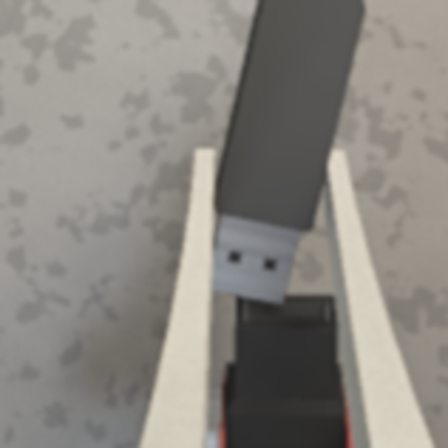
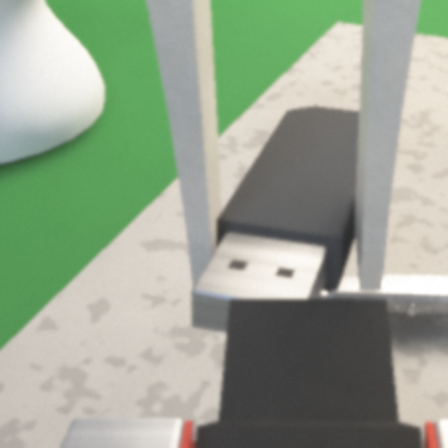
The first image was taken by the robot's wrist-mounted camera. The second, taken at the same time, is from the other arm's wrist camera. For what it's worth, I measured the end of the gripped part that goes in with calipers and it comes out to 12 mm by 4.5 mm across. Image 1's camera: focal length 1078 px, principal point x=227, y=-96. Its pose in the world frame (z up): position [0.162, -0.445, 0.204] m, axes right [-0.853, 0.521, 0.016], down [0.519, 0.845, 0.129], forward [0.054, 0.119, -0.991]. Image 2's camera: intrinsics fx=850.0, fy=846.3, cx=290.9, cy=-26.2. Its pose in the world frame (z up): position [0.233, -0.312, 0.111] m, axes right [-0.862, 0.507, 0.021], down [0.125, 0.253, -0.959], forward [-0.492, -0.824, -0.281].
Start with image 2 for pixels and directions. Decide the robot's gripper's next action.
Tilt the gripped part's rear end 13 deg left and 14 deg toward the camera, pivoting on its tip. Move the gripped part 6 mm right and 2 mm toward the camera. Then slide it straight in.
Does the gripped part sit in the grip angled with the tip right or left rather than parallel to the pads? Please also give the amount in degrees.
Left, 13 deg
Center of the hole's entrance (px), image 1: x=286, y=310
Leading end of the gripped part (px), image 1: x=243, y=290
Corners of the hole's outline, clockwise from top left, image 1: x=243, y=298, x=327, y=299, x=329, y=322, x=243, y=321
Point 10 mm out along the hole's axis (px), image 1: x=287, y=253
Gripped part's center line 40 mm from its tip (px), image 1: x=303, y=33
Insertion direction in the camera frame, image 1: [0.00, 0.94, 0.33]
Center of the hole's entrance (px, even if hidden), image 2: x=308, y=322
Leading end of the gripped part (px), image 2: x=246, y=319
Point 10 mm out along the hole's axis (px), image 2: x=307, y=246
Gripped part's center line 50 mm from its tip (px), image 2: x=337, y=126
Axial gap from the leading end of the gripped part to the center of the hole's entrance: 2 mm
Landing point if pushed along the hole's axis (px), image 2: x=244, y=335
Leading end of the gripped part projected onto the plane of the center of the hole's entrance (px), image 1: x=243, y=301
